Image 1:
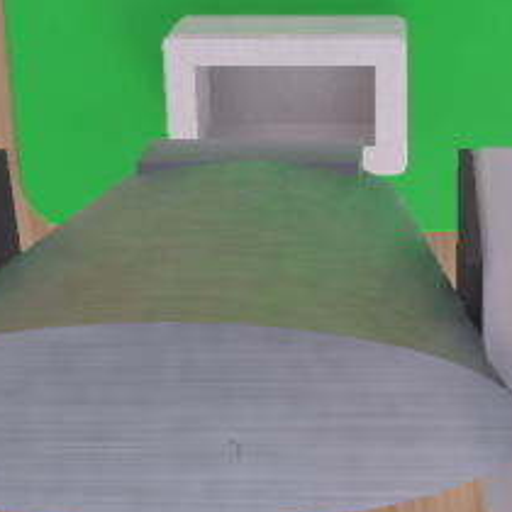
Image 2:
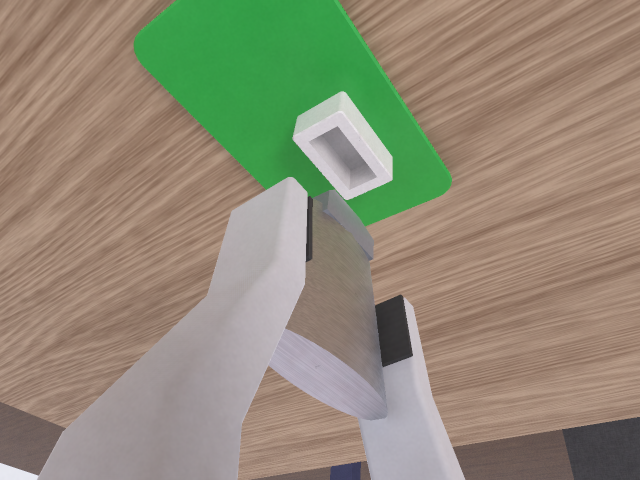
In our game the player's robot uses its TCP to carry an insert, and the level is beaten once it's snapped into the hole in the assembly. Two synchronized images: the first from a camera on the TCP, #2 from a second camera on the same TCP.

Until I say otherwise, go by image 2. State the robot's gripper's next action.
It's lined up and straight, so guide it straight in.
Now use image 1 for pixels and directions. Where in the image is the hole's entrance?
(285, 106)
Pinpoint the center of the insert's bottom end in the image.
(265, 164)
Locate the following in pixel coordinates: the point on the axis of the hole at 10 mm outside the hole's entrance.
(277, 131)
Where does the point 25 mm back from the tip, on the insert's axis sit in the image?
(231, 262)
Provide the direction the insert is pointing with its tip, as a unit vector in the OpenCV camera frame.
[0.00, -0.27, 0.96]
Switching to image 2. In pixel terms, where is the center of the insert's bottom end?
(339, 207)
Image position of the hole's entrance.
(343, 159)
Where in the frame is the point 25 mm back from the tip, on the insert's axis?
(331, 278)
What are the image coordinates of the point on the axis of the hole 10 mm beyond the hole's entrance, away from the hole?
(341, 181)
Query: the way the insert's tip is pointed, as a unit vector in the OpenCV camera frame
[0.09, -0.73, 0.68]
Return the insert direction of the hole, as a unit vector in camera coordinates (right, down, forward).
[0.09, -0.73, 0.68]
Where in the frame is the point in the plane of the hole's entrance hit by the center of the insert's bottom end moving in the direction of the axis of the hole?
(343, 159)
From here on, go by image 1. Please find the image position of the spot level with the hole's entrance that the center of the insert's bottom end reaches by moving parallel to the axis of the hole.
(285, 106)
